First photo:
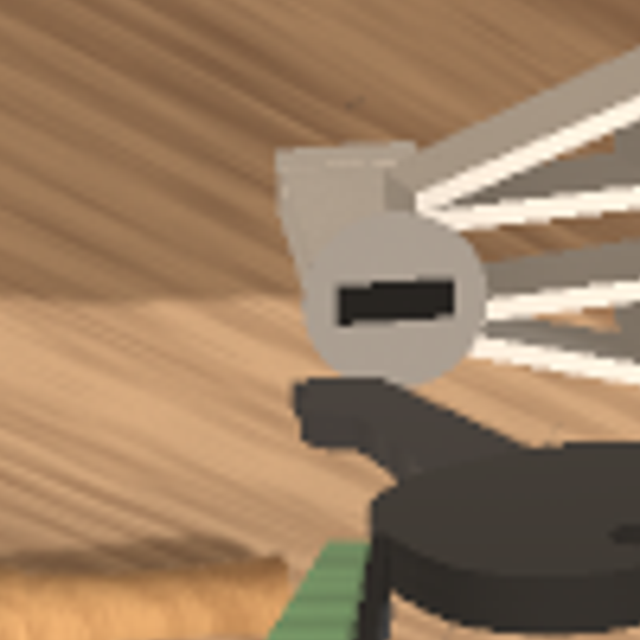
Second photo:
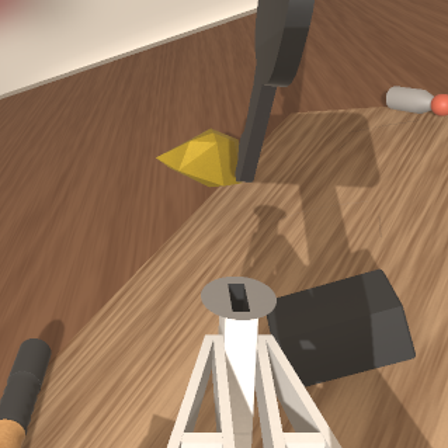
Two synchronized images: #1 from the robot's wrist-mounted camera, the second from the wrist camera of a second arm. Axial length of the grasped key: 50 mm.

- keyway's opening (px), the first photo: [395, 301]
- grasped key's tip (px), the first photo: [308, 396]
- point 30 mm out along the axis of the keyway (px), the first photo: [452, 443]
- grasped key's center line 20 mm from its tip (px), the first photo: [442, 462]
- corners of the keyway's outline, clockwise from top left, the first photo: [334, 285], [454, 276], [455, 316], [336, 326]
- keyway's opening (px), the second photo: [238, 297]
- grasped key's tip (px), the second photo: [242, 177]
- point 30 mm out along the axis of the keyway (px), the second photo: [244, 152]
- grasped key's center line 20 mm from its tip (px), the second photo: [261, 95]
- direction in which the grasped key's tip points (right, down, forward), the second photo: [-0.09, 0.78, 0.61]
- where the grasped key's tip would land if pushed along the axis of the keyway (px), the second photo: [238, 272]
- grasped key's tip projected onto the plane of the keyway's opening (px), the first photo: [280, 298]
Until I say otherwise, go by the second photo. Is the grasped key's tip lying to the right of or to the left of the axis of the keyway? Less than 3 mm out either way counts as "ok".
ok
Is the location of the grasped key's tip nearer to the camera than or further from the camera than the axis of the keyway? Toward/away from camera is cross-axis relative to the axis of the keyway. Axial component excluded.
further
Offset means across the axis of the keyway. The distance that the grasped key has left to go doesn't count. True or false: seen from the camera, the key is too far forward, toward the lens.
False
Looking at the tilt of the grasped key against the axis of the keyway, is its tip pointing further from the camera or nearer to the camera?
further
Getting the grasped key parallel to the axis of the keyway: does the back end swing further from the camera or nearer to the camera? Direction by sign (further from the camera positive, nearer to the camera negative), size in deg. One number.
19
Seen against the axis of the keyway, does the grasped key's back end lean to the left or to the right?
right
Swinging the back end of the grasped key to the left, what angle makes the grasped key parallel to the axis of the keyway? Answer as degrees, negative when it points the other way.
8
